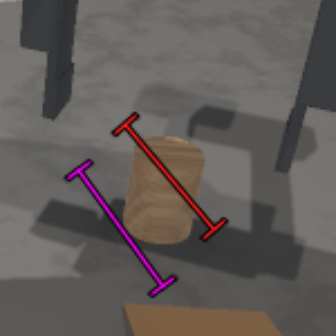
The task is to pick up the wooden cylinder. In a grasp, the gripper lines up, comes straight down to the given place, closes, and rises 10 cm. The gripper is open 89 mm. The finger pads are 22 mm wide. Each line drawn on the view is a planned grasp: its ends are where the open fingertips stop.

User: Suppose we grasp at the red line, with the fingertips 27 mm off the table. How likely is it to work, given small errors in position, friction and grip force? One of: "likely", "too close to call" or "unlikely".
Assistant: likely
